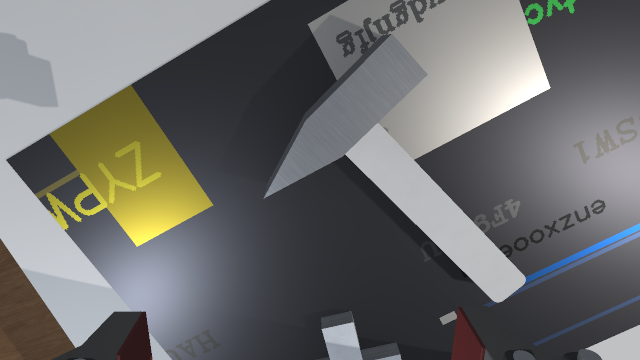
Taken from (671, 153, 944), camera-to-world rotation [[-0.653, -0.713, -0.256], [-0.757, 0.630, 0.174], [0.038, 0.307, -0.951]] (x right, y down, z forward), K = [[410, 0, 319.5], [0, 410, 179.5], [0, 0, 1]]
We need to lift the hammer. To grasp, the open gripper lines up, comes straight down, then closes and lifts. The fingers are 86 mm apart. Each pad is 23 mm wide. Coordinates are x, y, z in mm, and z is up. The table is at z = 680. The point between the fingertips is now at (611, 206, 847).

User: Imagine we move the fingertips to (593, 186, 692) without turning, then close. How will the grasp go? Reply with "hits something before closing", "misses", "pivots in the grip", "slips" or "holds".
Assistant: hits something before closing
